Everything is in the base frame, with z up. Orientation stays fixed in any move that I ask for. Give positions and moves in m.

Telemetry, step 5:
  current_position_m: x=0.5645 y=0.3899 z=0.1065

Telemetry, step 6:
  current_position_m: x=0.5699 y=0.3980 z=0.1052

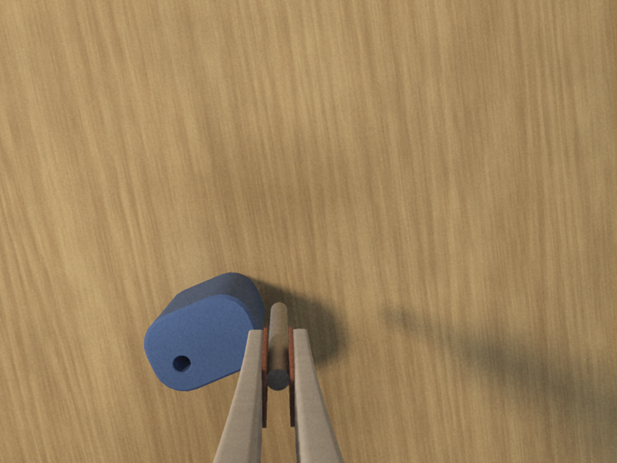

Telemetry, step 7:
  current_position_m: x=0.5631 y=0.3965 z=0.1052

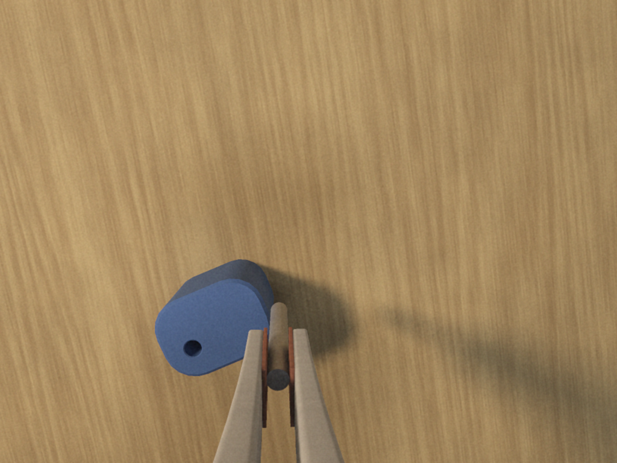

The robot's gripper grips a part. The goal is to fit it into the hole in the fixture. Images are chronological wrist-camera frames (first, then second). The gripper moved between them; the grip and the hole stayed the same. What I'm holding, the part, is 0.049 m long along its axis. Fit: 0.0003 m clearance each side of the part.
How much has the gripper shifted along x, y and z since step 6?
x=-0.0068 y=-0.0015 z=0.0000
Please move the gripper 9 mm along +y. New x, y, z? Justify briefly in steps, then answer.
Now at x=0.5631 y=0.3965 z=0.1052
Move by x=0.0000 y=0.0090 z=0.0000
x: 0.5631 + 0.0000 = 0.5631
y: 0.3965 + 0.0090 = 0.4055
z: 0.1052 + 0.0000 = 0.1052
Answer: x=0.5631 y=0.4055 z=0.1052
